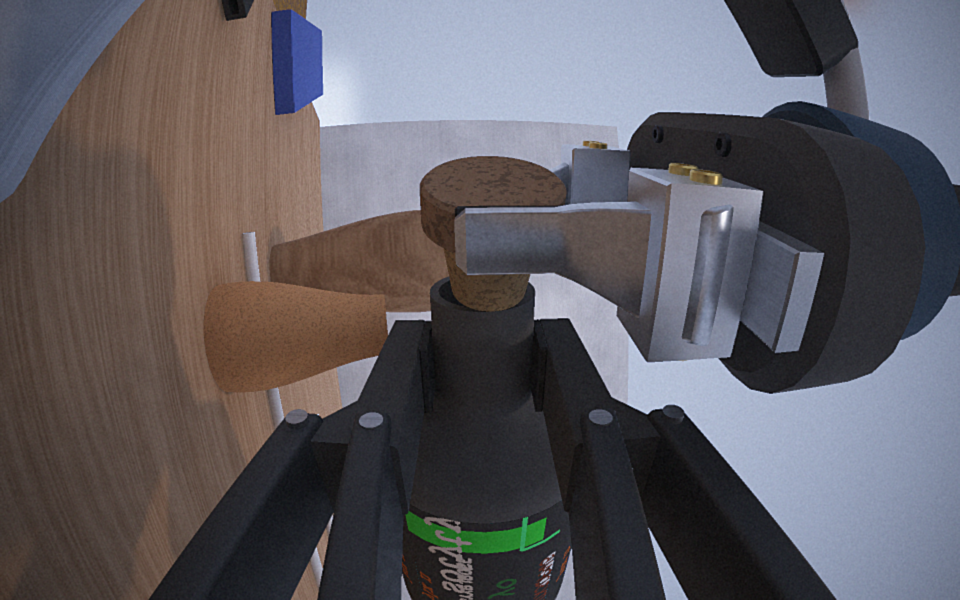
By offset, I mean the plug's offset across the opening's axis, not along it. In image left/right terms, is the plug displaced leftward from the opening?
No
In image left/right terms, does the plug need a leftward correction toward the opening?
Yes
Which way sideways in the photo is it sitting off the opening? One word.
right
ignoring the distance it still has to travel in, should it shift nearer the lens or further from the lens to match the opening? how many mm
further from the lens, 5 mm
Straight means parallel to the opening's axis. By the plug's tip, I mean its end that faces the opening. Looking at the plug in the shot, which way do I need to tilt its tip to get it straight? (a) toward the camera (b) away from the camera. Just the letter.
a
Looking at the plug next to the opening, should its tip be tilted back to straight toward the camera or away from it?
Its tip should be tilted back toward the camera.
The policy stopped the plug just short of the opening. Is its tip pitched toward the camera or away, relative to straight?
Its tip is pitched away from the camera.
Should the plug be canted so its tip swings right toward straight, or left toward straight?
Right
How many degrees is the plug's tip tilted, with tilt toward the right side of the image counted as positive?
-2°
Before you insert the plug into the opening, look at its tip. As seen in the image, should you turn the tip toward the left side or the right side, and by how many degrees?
The right side, 2 degrees
